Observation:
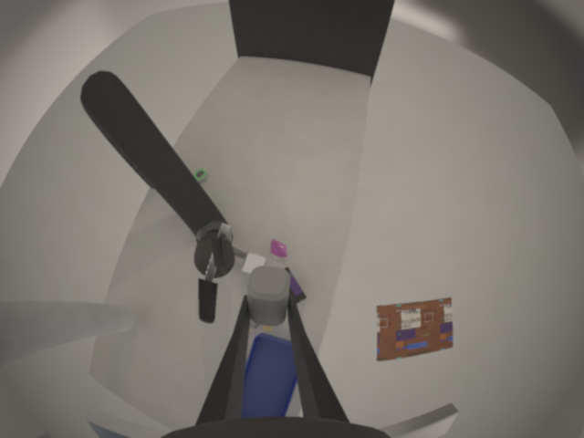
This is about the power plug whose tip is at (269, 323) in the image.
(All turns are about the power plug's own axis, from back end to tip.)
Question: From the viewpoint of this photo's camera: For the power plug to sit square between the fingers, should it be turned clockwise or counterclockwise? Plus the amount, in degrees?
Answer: counterclockwise, 10 degrees
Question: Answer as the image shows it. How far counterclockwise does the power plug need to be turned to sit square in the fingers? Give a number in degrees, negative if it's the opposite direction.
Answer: 10
